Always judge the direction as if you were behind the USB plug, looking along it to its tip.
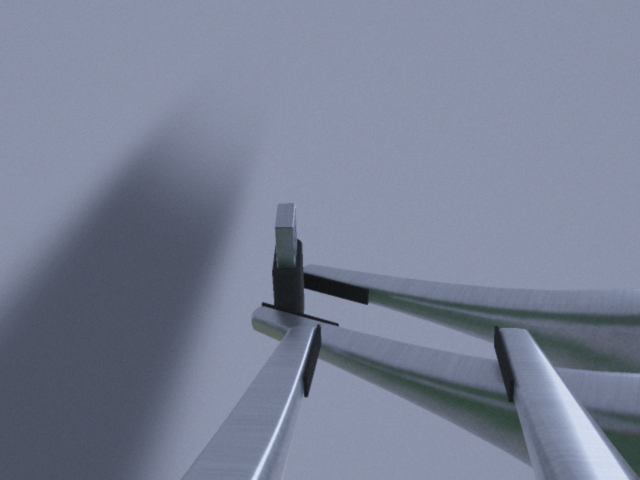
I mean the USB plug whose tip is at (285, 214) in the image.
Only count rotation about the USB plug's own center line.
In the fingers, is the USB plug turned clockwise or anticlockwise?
clockwise
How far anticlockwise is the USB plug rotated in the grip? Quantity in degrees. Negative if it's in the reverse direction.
-26.4
